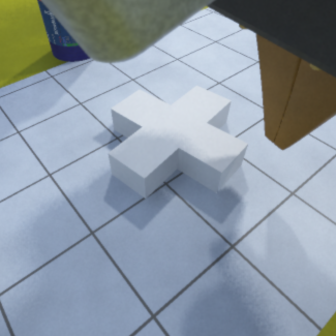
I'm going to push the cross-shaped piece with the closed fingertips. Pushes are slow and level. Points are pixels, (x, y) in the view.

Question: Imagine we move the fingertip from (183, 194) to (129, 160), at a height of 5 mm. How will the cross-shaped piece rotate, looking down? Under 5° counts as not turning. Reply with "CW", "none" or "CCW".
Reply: CW
